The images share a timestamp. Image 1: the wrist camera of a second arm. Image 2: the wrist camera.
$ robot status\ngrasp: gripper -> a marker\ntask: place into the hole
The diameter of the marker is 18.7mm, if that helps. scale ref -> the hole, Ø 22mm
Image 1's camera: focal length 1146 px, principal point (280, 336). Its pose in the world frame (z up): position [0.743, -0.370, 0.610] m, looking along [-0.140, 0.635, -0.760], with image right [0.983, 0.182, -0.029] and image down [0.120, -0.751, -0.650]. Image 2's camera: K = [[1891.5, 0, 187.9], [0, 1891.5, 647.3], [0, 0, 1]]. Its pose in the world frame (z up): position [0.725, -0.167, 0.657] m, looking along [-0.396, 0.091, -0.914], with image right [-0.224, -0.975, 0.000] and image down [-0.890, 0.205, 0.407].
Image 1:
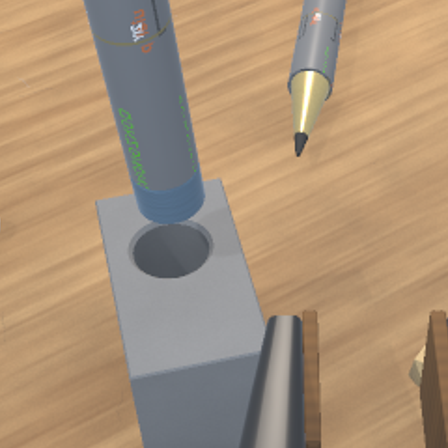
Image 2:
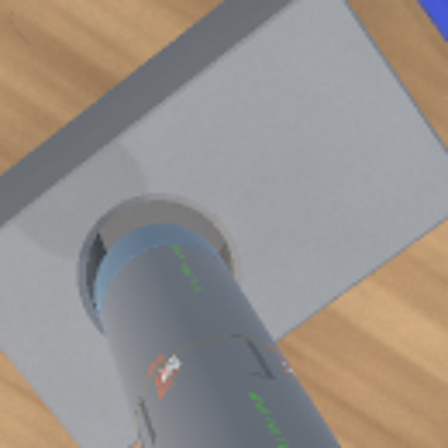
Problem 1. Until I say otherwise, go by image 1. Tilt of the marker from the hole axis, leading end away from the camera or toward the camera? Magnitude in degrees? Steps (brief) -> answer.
If it were straight, the marker would be seen about 48° from end-on
It's seen about 42° from end-on
Its tail end leans 48 - 42 = 6° toward the camera, so its leading end points away from the camera
So: 6 degrees away
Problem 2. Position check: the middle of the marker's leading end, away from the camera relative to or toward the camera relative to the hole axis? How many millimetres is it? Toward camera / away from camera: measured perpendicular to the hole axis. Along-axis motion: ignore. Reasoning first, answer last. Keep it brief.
Image 1: leading end at (171, 200), hole at (170, 247)
Image 2: leading end at (161, 289), hole at (159, 276)
Let g be the gap along the axis, d the offset away from image 1's camera, and s the offset to the right in image 1
s ≈ 2.0 mm
In image 1 it looks 12.7 mm out along the axis: 0.71 g + 0.7 d = 12.7
In image 2 it looks 0.3 mm across the axis (right is positive): -0.81 d - 0.59 s = 0.3
Solving: g = 19.7 mm, d = -1.8 mm
So: 1.8 mm toward
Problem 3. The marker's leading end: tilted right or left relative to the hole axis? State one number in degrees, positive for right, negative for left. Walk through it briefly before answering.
Leading end at (171, 200)
50 mm back along its center line: (140, 60)
If it were straight, that would be at (150, 45)
The difference has a component of 12.3 px left
At about 4.23 px/mm, that's 12.3 / 4.23 = 2.9 mm
Its tail end leans asin(2.9 / 50) = 3° that way, so its leading end points right
So: 3
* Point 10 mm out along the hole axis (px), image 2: (158, 292)
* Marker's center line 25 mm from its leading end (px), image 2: (182, 334)
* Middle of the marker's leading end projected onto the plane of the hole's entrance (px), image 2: (163, 258)
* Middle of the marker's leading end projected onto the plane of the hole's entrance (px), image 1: (178, 251)
